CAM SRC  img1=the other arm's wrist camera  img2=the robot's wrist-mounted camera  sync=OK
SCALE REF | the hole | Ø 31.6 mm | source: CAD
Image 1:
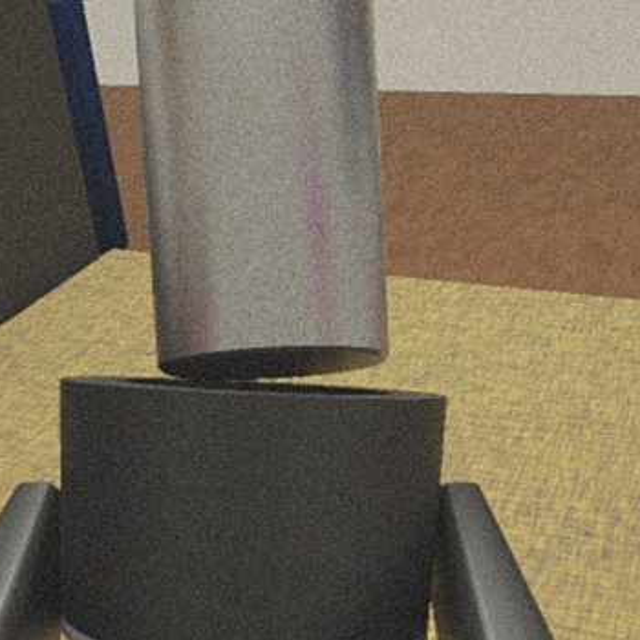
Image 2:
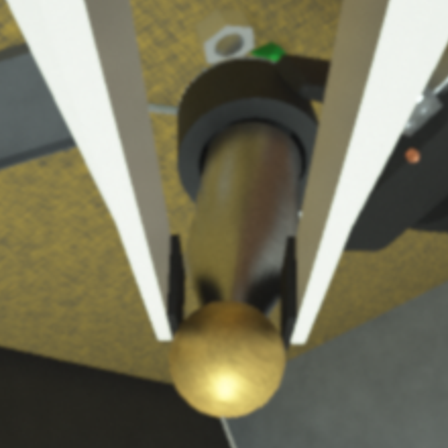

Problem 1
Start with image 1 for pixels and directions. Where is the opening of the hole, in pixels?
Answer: (255, 386)

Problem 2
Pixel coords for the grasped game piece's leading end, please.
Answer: (273, 367)

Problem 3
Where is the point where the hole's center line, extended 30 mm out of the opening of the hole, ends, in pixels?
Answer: (267, 106)

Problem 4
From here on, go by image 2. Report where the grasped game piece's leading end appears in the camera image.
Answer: (253, 161)

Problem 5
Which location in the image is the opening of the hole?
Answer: (253, 164)

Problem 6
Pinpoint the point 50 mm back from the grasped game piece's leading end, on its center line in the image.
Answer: (237, 281)

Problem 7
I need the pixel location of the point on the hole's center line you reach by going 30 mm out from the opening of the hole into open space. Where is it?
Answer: (263, 228)

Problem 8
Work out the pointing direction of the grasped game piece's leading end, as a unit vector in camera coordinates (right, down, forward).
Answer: [0.13, -0.76, 0.64]

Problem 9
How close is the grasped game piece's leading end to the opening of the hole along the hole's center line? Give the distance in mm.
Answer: 2.2 mm

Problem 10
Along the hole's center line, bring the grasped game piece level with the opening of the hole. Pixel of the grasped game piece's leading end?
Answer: (253, 157)

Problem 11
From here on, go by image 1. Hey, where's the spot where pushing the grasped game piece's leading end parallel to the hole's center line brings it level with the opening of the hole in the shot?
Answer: (272, 386)

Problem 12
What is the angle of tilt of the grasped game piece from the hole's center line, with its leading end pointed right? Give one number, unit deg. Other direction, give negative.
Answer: +6

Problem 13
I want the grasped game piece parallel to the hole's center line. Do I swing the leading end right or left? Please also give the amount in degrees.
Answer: Left, 6°

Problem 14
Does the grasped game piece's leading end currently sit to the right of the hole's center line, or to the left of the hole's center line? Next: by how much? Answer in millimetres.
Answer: Right, 2.0 mm

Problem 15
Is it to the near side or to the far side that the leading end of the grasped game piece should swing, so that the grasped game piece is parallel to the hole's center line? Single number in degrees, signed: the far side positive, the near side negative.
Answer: +8

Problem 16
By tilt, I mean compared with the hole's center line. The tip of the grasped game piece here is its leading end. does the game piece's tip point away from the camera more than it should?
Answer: no

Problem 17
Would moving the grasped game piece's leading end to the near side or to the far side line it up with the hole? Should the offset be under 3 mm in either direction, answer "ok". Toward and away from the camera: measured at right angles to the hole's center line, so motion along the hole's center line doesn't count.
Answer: ok
